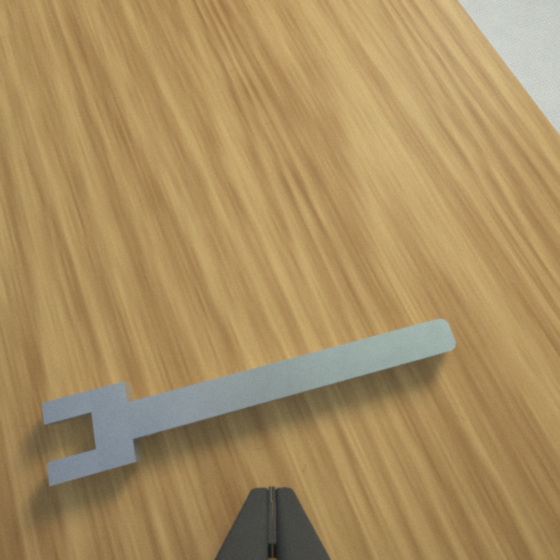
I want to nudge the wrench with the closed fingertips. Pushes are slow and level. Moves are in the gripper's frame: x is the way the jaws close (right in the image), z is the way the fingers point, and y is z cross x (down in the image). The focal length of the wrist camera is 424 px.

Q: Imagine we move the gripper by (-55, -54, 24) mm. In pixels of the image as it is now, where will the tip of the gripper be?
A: (145, 345)

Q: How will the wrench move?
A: It slides, and turns clockwise by about 20° (seen from above).

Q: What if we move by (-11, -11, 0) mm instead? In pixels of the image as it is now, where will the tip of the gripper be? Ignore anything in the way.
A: (243, 467)

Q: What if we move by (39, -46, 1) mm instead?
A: (370, 378)
